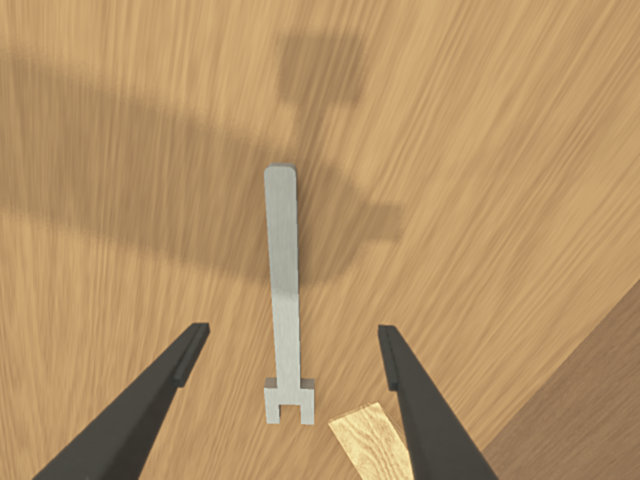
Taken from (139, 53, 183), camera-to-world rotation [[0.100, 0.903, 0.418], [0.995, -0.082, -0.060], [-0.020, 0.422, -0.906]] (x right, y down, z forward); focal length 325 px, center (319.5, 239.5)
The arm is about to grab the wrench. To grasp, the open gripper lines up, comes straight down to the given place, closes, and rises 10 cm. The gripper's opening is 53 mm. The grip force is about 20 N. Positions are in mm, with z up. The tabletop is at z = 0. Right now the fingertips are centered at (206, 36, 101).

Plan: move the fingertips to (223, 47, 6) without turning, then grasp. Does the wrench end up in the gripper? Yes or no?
No

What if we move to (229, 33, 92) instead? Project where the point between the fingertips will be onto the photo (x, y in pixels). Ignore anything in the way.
(297, 360)

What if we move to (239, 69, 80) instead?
(388, 350)

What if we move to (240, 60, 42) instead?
(359, 299)

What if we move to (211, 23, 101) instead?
(258, 341)

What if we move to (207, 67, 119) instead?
(404, 367)

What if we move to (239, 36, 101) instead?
(305, 399)

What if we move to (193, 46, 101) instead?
(323, 289)

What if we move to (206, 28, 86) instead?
(275, 300)
